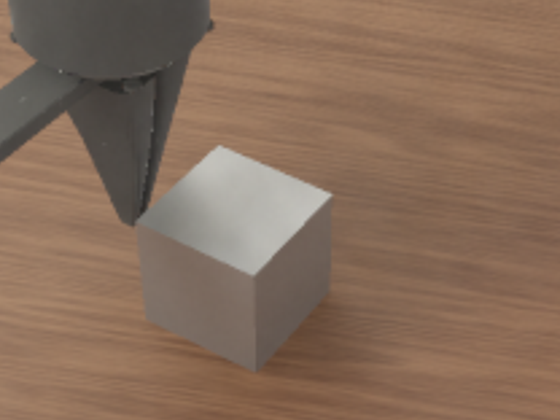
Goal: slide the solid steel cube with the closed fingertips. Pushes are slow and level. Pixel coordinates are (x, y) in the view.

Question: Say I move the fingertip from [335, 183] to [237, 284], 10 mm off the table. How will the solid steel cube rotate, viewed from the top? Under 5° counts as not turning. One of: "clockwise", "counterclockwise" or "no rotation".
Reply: no rotation
